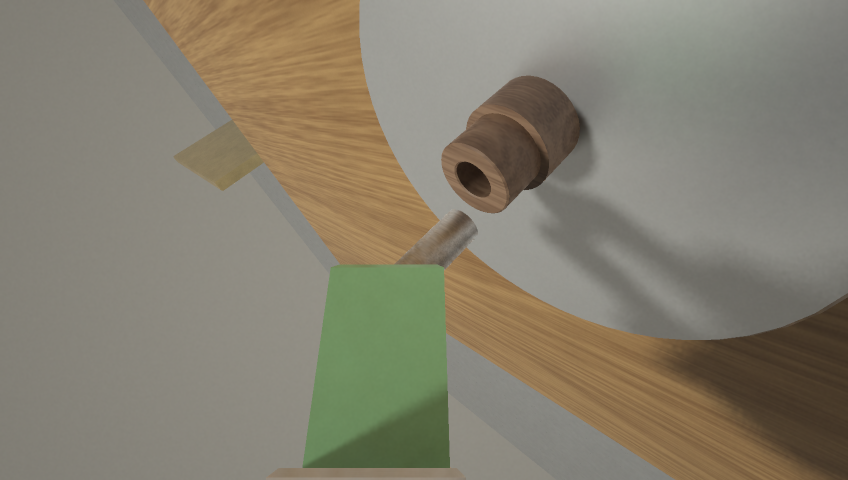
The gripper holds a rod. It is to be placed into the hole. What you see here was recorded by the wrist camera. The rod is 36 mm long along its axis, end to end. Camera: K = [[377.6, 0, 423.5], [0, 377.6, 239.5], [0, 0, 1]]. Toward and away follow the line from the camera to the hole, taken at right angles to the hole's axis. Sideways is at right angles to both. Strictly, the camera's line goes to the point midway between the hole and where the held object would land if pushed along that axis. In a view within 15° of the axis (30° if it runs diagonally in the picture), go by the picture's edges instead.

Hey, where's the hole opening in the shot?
(472, 180)
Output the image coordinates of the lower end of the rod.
(462, 223)
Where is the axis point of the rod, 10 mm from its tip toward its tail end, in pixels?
(436, 250)
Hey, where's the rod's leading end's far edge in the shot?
(456, 229)
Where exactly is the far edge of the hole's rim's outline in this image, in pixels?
(464, 189)
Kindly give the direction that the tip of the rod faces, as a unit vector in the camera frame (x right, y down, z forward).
[0.66, -0.64, 0.38]
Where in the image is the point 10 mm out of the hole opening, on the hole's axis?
(442, 209)
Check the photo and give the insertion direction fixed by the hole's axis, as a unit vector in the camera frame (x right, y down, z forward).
[0.67, -0.65, 0.36]
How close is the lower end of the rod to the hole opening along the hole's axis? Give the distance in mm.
2.2 mm
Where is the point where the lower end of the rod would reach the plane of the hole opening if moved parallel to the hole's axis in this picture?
(468, 218)
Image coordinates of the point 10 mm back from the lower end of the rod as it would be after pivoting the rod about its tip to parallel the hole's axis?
(436, 250)
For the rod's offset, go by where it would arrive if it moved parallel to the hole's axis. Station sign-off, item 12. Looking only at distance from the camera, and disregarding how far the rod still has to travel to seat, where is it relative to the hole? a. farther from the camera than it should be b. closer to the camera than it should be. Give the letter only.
a
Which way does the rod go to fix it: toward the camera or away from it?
Toward the camera, 13.2 mm.
